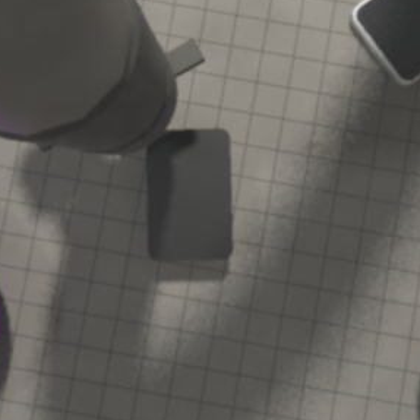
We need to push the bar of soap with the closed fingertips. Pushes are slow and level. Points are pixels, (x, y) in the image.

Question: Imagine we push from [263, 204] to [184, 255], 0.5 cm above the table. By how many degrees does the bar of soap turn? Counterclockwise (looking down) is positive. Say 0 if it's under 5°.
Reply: -38
